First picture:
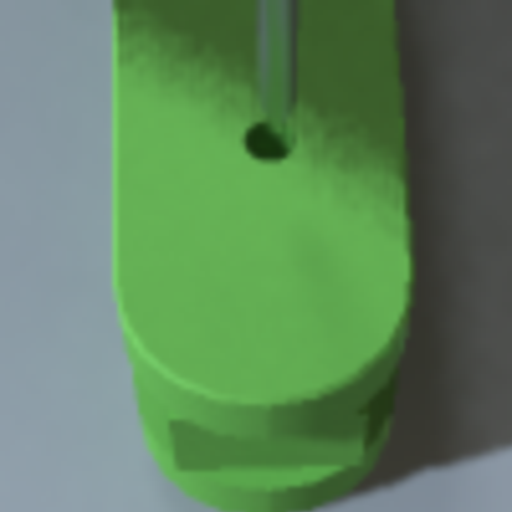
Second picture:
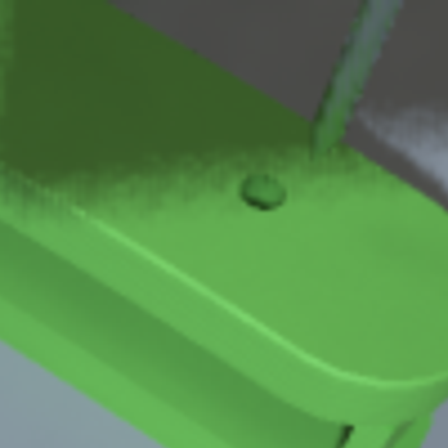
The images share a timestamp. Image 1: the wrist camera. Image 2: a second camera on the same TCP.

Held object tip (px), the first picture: (277, 129)

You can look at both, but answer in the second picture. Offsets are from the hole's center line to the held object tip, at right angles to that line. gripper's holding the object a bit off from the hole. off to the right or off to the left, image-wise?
to the right

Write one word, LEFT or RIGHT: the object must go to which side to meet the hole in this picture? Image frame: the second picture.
LEFT
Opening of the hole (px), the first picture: (270, 141)
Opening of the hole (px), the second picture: (262, 192)
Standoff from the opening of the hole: 6.2 mm
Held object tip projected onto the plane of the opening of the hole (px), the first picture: (277, 173)
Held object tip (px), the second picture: (314, 161)
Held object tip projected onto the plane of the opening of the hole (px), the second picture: (295, 207)
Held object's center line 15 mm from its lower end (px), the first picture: (277, 8)

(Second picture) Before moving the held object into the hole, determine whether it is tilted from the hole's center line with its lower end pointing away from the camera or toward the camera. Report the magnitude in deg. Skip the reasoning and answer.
0.0°

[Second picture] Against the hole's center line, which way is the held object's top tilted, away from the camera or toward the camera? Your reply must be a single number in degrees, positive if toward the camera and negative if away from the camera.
0.0
